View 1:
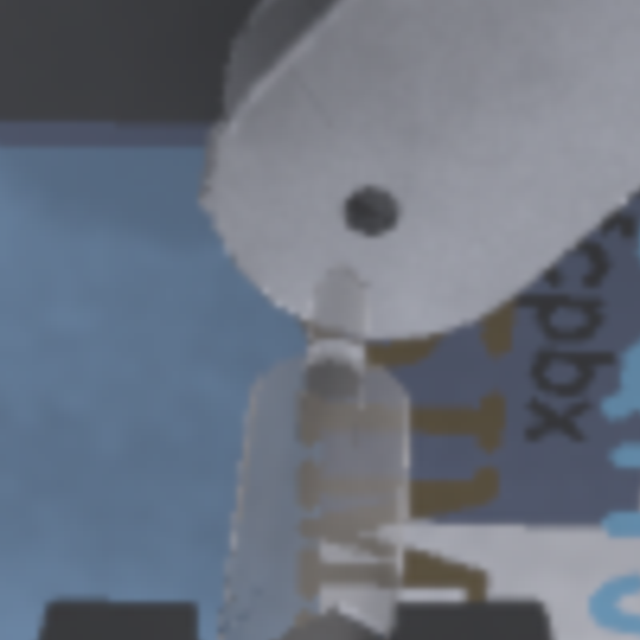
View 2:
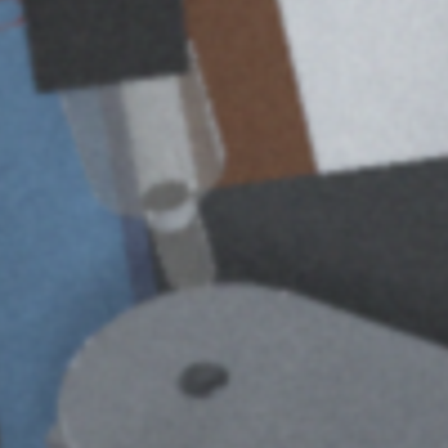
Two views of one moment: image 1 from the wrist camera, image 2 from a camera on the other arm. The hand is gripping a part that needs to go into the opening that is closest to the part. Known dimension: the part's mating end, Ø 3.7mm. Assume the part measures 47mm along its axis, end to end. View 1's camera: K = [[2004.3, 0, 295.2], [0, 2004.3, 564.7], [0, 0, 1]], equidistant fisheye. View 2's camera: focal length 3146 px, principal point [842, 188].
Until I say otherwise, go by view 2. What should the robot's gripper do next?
Tilt the part's rear end 8° right, pivoting on its tip. Move the part 2 mm towards the camera. Then push it straight in.
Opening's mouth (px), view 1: [371, 211]
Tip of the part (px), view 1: [343, 273]
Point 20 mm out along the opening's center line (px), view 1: [366, 389]
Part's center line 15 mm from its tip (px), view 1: [327, 441]
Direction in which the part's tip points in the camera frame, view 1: [0.08, -0.79, 0.61]
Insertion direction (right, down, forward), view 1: [0.04, -0.69, 0.72]
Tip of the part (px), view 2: [196, 289]
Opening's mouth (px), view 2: [203, 380]
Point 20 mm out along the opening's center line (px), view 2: [180, 191]
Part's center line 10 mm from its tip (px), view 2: [166, 194]
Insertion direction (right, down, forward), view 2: [-0.05, 0.75, 0.66]
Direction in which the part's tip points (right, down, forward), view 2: [0.10, 0.75, 0.66]
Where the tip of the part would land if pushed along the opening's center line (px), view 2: [205, 364]
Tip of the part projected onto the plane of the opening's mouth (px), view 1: [346, 206]
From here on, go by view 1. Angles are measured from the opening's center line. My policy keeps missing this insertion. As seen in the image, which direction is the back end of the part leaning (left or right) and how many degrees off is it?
Left, 2 degrees
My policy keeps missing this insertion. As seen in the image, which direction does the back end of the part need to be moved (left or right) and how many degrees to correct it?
Right, 2 degrees
